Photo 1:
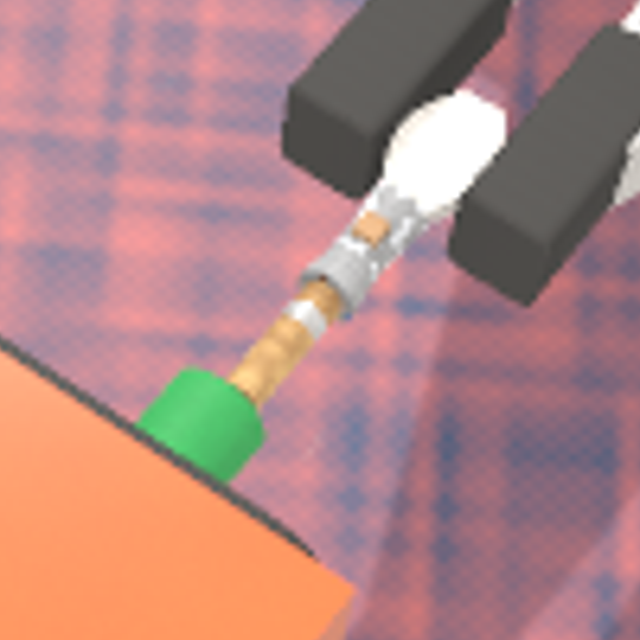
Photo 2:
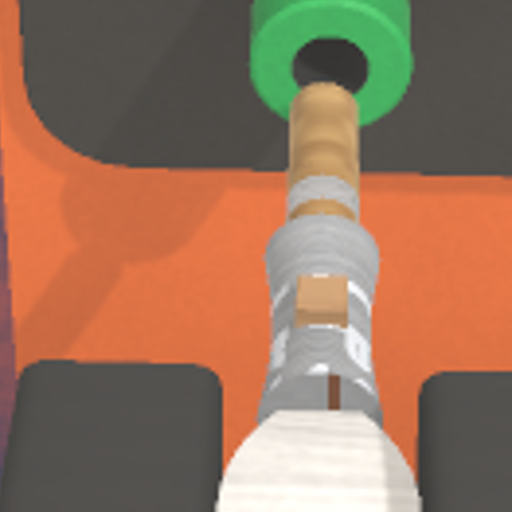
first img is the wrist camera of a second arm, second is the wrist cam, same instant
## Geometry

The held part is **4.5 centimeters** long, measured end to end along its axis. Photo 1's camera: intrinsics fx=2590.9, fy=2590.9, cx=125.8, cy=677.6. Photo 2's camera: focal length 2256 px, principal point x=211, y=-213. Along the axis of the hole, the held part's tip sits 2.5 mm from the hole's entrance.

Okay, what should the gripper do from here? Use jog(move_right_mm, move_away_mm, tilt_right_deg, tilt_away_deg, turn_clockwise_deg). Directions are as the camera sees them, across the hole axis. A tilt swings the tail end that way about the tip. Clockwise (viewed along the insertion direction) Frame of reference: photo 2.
jog(0.4, -1.4, 0, 0, 0)
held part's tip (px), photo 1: x=239, y=398
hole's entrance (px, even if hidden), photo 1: x=222, y=406
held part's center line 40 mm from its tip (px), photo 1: x=460, y=136
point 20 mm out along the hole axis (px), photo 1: x=337, y=270
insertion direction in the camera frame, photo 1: [-0.60, 0.72, -0.35]
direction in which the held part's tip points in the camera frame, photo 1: [-0.59, 0.72, -0.36]
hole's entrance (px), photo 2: x=330, y=68
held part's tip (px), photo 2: x=324, y=109
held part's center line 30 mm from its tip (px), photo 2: x=319, y=440
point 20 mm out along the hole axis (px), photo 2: x=327, y=266
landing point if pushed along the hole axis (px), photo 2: x=324, y=86
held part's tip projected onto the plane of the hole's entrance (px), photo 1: x=224, y=416
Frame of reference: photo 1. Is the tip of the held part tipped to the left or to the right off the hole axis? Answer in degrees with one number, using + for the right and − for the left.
0
